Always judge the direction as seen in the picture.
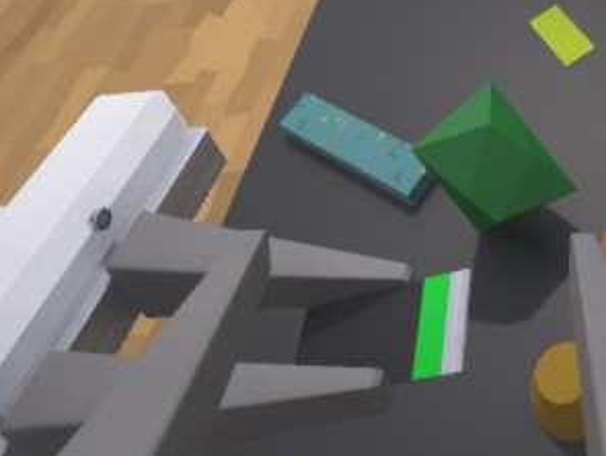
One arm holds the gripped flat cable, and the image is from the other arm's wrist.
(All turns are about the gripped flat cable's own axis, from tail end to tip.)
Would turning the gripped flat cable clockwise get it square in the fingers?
yes
